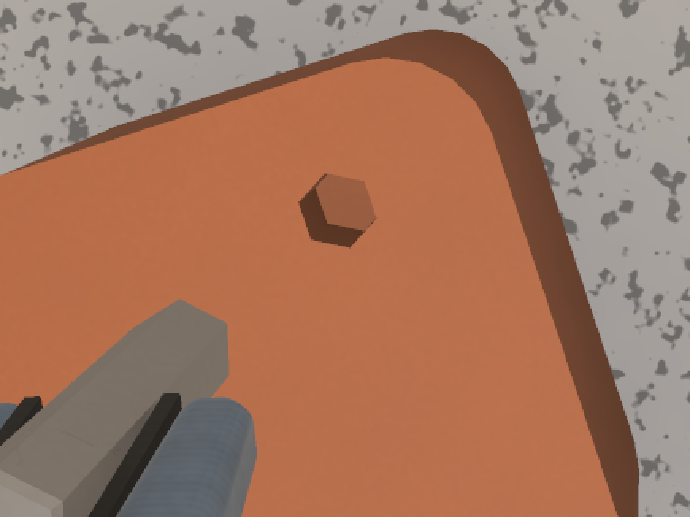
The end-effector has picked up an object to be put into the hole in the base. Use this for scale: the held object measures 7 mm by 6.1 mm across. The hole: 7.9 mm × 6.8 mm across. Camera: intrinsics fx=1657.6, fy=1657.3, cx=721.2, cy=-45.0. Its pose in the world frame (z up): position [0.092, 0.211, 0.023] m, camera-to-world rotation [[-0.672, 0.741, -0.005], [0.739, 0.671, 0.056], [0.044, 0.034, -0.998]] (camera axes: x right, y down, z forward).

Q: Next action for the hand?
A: Turn the object 16.2° anticlockwise, as seen from its tail end. Shift the object 1 mm toward the bottom of the picture. Then guide it straight in.
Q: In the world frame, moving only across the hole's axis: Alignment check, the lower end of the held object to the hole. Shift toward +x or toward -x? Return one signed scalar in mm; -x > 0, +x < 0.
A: -1
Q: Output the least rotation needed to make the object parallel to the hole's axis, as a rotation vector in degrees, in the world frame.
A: [1, 0, 0]
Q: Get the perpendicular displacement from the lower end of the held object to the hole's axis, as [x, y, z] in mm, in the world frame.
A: [0.6, 0.7, 0.0]
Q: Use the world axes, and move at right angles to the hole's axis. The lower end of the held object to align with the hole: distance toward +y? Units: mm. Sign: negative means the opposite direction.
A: 1
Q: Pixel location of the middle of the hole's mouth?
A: (337, 210)
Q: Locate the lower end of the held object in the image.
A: (183, 349)
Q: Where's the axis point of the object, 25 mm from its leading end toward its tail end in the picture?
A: (52, 485)
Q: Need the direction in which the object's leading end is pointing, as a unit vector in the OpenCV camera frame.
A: [-0.05, -0.04, 1.00]
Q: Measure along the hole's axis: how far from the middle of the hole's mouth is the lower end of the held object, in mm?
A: Can't tell exactly from nearly end-on: roughly 46 to 64 mm. A side view would settle it.
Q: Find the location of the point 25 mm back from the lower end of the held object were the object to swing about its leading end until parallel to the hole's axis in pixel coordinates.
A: (48, 480)
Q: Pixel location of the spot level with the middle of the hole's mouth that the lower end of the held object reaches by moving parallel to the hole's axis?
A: (336, 201)
